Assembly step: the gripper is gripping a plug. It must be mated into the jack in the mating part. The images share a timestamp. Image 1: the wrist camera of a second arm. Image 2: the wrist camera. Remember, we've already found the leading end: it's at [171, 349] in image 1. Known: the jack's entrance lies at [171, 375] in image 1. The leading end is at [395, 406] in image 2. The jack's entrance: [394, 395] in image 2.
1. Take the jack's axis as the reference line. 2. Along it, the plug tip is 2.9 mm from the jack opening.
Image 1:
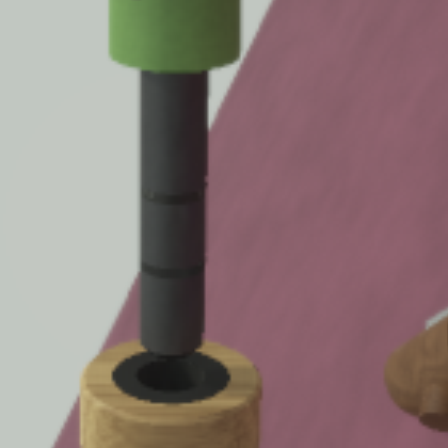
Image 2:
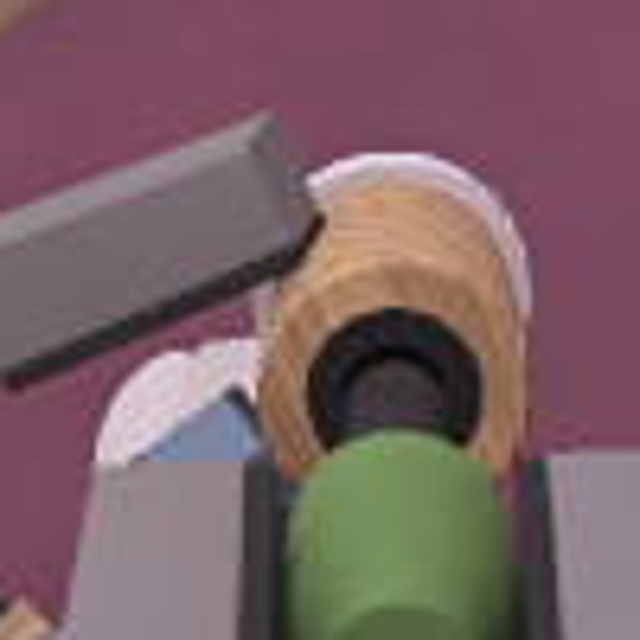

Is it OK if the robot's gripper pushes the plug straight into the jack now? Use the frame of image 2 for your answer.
Yes. It's lined up and straight, so guide it straight in.
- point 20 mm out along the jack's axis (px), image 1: [173, 186]
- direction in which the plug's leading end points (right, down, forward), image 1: [-0.01, 0.93, 0.37]
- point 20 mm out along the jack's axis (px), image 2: [396, 476]
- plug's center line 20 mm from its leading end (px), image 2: [396, 489]
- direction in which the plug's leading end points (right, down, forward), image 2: [0.00, -0.11, 0.99]
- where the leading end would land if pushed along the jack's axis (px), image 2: [394, 395]
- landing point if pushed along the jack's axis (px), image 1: [171, 375]
